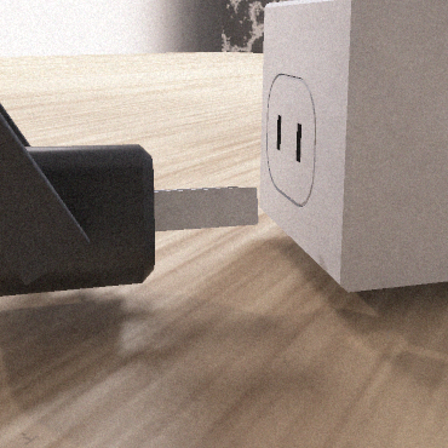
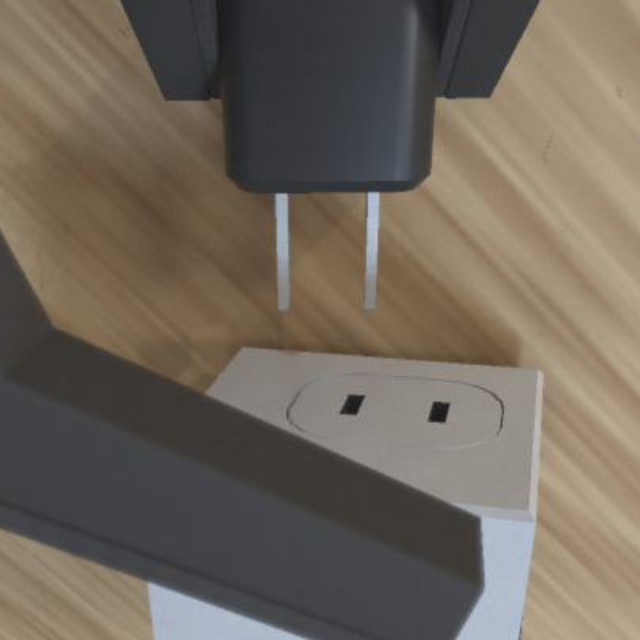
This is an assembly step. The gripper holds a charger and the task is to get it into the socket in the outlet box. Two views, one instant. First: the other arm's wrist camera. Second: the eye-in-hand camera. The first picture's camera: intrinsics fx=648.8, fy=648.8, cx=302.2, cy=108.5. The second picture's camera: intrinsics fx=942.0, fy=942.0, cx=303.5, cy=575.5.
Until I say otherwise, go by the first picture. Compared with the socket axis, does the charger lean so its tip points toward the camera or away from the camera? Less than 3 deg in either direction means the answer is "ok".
ok
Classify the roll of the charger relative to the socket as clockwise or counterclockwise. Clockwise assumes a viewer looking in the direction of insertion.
counterclockwise
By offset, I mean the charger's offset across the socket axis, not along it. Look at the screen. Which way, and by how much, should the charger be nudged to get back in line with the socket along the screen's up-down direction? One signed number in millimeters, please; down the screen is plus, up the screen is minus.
-12.2 mm
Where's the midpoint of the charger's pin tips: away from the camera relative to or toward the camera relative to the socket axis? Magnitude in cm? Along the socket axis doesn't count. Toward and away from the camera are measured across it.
toward, 1.00 cm
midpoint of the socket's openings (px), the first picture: [288, 137]
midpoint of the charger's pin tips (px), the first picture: [247, 204]
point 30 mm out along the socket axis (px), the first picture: [134, 140]
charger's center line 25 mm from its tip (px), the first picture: [101, 212]
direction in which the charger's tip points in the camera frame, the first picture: [0.94, -0.01, 0.33]
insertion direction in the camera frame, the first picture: [0.94, -0.01, 0.33]
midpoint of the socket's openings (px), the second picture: [395, 408]
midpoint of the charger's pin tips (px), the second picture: [326, 304]
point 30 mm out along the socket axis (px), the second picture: [406, 190]
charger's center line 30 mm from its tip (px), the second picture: [327, 79]
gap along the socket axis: 1.14 cm
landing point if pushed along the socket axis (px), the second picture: [326, 376]
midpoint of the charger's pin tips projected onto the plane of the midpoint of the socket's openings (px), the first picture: [307, 200]
